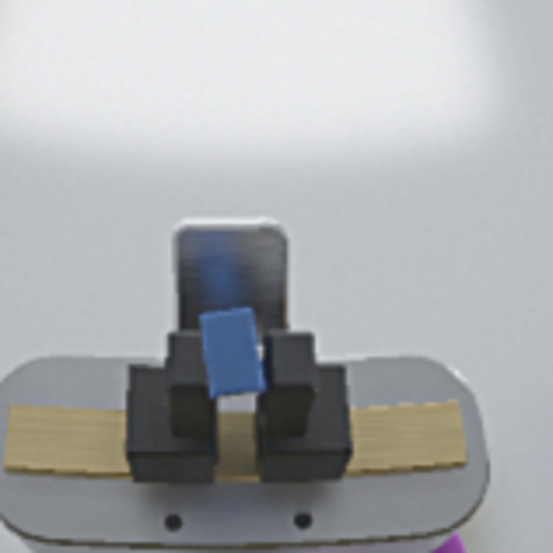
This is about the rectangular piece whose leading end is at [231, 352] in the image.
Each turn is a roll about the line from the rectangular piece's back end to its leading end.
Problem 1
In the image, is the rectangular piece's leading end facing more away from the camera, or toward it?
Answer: Toward
